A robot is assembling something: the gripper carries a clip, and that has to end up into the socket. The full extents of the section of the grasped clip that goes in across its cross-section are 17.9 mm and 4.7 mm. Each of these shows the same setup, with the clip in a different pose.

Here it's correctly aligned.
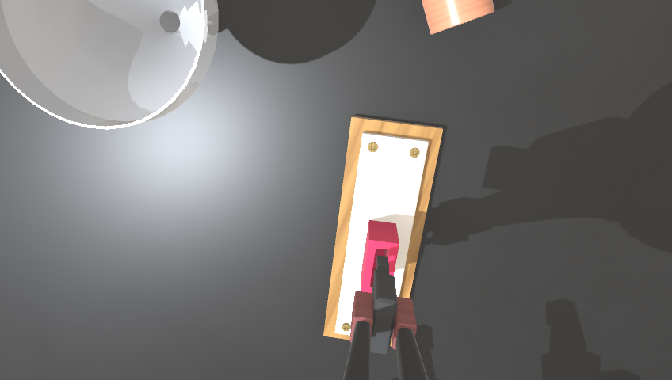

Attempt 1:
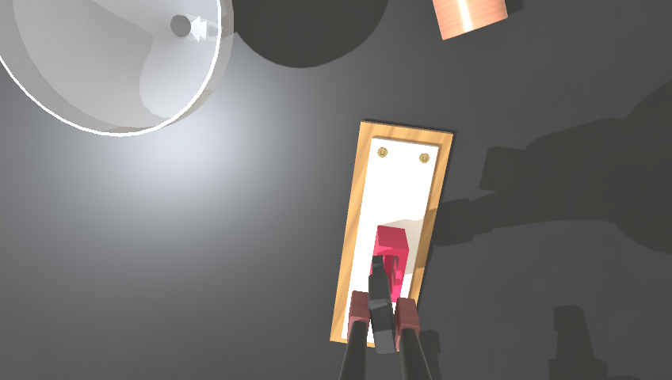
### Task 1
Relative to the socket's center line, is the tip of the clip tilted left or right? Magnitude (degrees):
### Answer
0°
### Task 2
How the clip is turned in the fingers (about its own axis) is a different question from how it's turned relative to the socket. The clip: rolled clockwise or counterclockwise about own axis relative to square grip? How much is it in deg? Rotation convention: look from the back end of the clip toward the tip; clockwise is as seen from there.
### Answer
Counterclockwise, 16°
